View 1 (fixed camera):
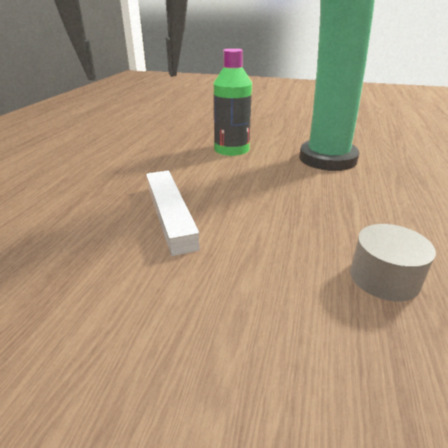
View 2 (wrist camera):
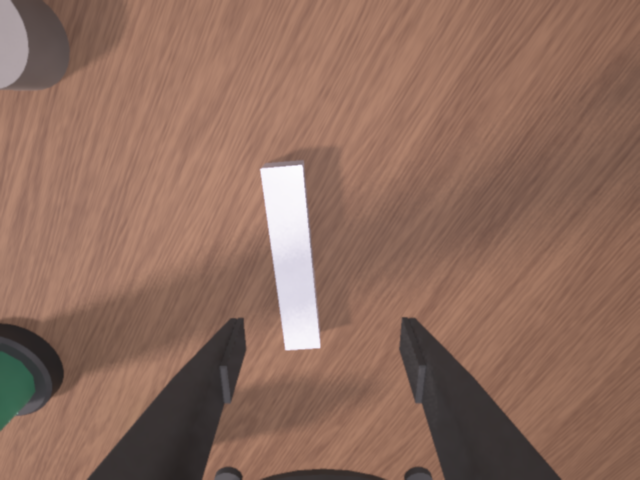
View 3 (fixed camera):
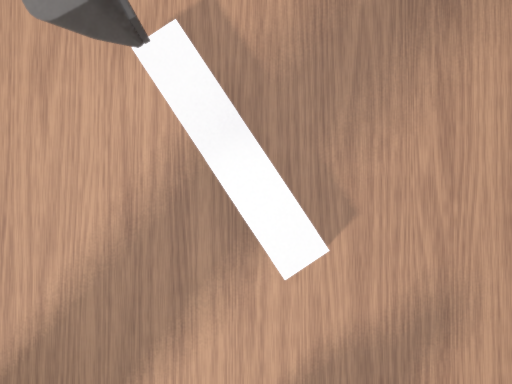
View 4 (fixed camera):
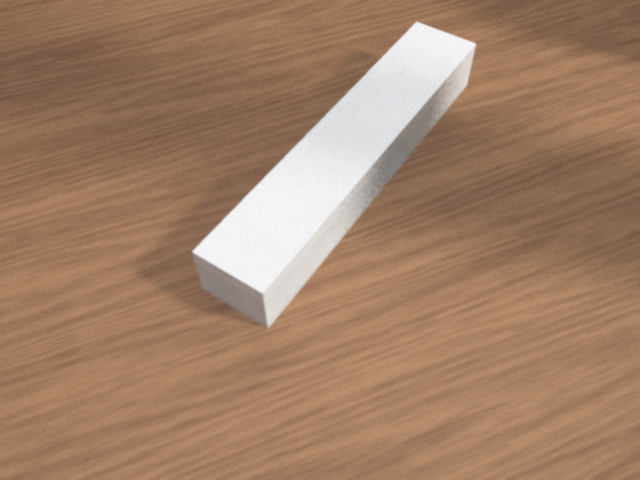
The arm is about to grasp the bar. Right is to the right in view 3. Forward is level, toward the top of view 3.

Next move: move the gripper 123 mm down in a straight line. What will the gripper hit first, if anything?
Nothing
